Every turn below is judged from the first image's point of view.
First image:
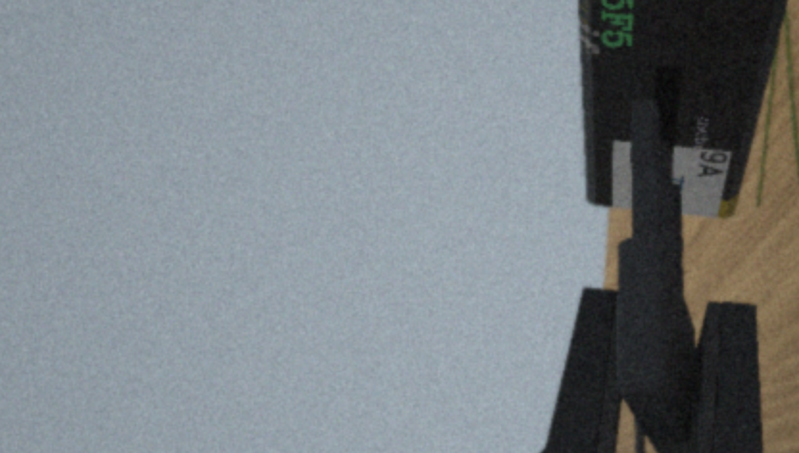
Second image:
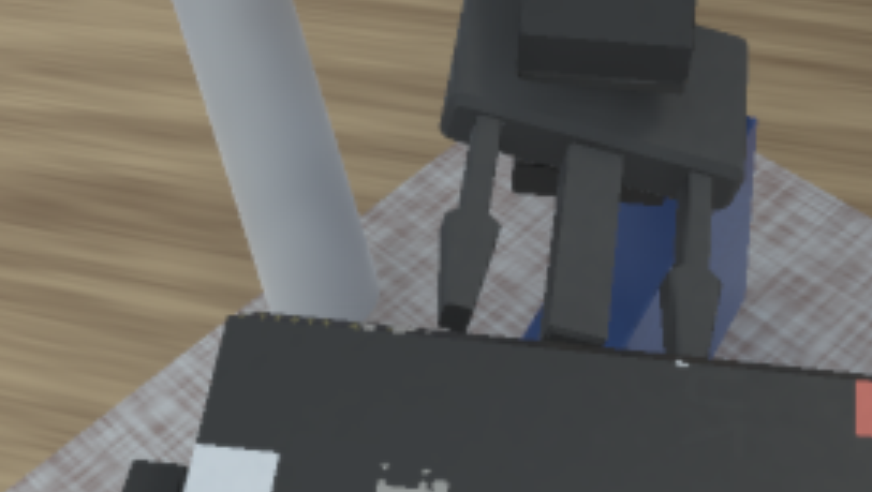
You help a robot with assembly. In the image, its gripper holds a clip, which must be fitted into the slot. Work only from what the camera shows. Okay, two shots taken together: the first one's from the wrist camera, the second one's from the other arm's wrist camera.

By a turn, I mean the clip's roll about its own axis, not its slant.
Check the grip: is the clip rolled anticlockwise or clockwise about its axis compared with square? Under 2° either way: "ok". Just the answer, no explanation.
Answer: Anticlockwise

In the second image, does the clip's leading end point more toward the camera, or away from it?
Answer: Toward
